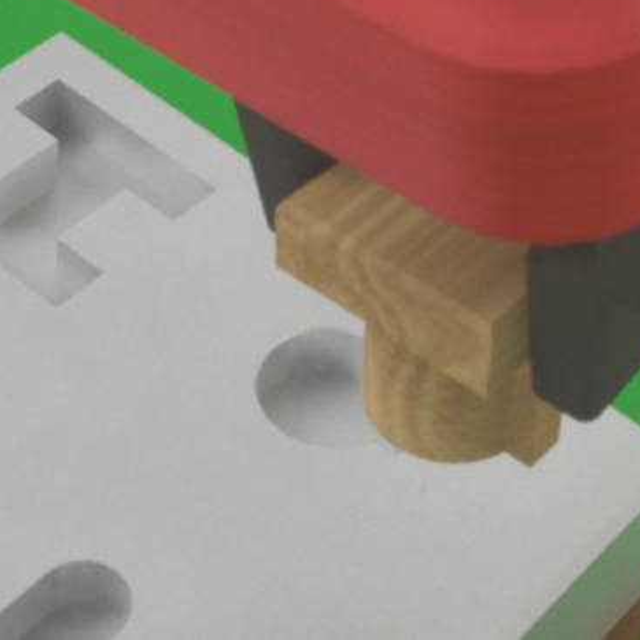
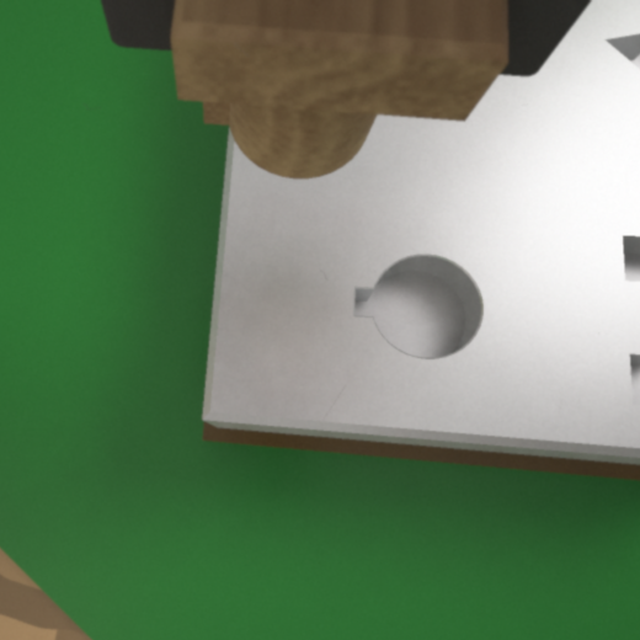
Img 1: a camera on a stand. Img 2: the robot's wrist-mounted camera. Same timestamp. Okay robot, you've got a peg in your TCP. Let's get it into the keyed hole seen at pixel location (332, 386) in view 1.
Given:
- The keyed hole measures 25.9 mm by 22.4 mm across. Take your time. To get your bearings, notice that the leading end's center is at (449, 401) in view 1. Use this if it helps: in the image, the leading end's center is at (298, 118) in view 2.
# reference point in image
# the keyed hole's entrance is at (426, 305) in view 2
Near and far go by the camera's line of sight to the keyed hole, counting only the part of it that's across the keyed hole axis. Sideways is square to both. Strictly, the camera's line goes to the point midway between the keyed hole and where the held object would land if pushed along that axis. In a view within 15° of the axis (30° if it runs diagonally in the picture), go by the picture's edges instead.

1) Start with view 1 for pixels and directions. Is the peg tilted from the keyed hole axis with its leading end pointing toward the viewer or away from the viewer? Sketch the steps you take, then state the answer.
Leading end at (449, 401)
20 mm back along its center line: (459, 287)
If it were straight, that would be at (472, 294)
The difference has a component of 4.9 px away from the viewer
At about 6.24 px/mm, that's 4.9 / 6.24 = 0.8 mm
Its back end leans asin(0.8 / 20) = 2° that way, so its leading end points toward the viewer
Answer: Toward
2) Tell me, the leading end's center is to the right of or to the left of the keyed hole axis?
Right
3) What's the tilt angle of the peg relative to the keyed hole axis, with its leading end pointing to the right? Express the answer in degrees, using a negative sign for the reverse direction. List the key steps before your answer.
Leading end at (449, 401)
20 mm back along its center line: (459, 287)
If it were straight, that would be at (472, 294)
The difference has a component of 13.4 px to the left
At about 8.48 px/mm, that's 13.4 / 8.48 = 1.6 mm
Its back end leans asin(1.6 / 20) = 5° that way, so its leading end points to the right
Answer: 5
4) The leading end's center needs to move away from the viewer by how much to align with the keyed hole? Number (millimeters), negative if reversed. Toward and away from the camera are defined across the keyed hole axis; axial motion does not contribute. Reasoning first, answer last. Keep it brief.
View 1: leading end at (449, 401), keyed hole at (332, 386)
View 2: leading end at (298, 118), keyed hole at (426, 305)
Let g be the gap along the axis, d the offset away from view 1's camera, and s the offset to the right in view 1
s ≈ 15.9 mm
In view 1 it looks 0.3 mm out along the axis: 0.64 g + 0.77 d - 0.03 s = 0.3
In view 2 it looks -34.3 mm across the axis (down is positive): 0.96 d - 0.28 s = -34.3
Solving: g = 38.6 mm, d = -31.1 mm
Answer: 31.1
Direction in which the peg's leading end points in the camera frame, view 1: [-0.04, 0.74, 0.67]
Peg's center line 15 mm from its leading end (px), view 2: (313, 51)
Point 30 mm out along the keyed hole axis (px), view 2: (478, 256)
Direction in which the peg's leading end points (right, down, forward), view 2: [0.02, 0.22, 0.98]
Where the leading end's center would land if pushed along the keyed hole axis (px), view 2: (289, 219)
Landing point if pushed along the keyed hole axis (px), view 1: (412, 580)
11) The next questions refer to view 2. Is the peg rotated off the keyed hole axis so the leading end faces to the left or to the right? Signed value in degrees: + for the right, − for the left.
-5
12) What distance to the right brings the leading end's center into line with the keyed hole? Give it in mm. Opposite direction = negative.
34.3
